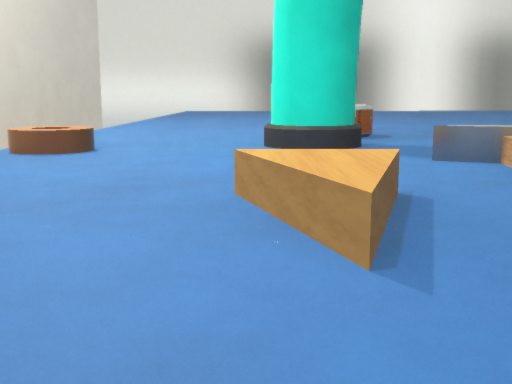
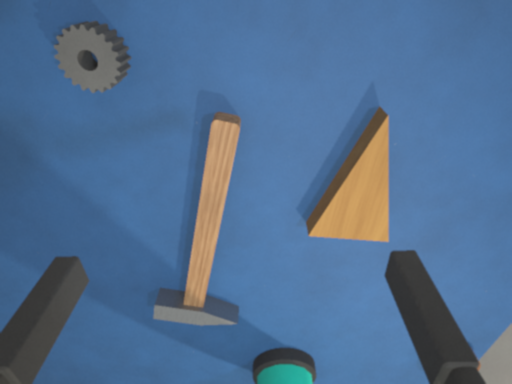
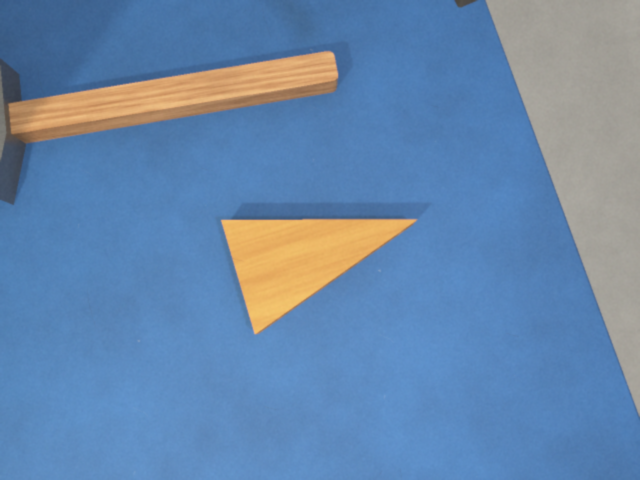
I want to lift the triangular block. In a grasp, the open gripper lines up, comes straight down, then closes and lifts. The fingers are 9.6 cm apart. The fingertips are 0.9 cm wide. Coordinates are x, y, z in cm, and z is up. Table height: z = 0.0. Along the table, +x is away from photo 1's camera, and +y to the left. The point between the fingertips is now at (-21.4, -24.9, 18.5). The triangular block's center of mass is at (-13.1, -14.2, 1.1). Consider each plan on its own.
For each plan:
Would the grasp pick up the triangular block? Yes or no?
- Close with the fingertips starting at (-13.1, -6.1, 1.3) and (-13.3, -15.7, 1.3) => No
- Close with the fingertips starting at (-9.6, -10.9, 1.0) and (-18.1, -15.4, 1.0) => No
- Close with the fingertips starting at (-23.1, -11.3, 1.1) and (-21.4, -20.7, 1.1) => No
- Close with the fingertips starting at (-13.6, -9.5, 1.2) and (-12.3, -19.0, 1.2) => Yes
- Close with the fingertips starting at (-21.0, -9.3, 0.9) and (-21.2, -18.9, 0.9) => Yes
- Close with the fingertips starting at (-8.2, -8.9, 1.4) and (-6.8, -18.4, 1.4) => No
